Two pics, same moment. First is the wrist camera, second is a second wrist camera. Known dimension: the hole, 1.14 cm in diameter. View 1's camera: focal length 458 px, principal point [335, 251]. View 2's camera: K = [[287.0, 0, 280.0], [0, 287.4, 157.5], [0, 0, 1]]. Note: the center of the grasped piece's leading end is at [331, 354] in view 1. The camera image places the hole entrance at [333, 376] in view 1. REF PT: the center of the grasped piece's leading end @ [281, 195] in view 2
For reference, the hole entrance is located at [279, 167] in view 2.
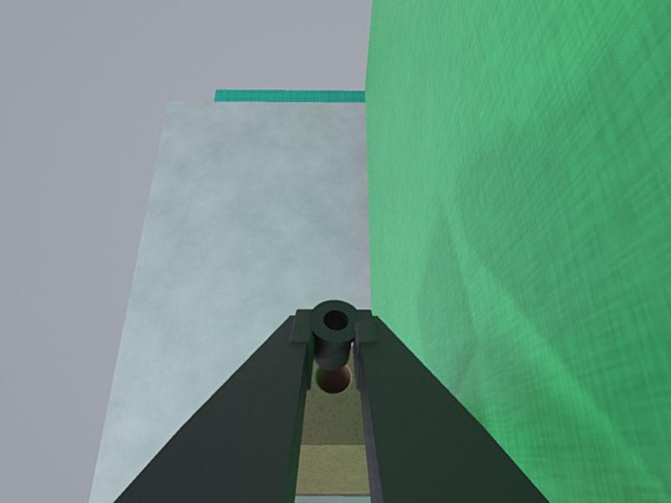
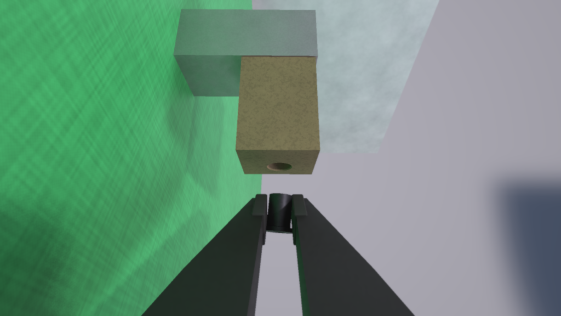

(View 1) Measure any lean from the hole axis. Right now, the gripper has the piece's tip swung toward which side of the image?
Left
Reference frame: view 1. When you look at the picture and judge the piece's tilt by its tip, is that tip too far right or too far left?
The tip is too far left.
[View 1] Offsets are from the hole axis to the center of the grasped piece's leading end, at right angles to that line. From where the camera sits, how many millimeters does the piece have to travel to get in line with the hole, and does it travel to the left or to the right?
0.7 mm, to the right
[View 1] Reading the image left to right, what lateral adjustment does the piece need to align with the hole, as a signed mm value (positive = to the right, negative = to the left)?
+0.7 mm
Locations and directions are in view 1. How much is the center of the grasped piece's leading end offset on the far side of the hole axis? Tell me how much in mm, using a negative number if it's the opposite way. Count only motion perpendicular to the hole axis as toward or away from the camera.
-0.2
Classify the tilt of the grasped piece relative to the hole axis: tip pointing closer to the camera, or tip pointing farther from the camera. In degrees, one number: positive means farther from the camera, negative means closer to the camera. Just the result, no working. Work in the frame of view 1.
-3
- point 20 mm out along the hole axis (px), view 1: [333, 344]
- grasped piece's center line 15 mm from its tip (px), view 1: [335, 324]
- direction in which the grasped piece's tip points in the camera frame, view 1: [-0.08, 0.72, 0.69]
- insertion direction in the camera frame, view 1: [-0.01, 0.68, 0.73]
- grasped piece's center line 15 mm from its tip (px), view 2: [278, 227]
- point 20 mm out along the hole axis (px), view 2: [279, 207]
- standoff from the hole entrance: 14.4 mm
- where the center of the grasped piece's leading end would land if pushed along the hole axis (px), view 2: [281, 166]
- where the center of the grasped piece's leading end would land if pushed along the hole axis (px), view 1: [331, 377]
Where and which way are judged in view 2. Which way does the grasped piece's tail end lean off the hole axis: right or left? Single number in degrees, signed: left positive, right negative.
+4
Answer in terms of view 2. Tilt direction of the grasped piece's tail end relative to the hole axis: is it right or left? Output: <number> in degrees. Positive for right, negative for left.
-4
